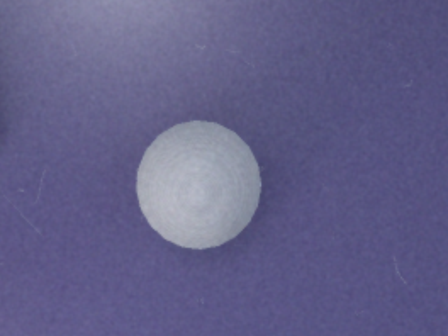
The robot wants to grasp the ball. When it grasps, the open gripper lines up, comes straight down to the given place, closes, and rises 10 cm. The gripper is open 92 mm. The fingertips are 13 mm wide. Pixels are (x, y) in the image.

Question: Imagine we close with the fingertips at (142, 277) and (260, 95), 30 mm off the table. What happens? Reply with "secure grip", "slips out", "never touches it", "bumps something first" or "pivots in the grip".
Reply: secure grip
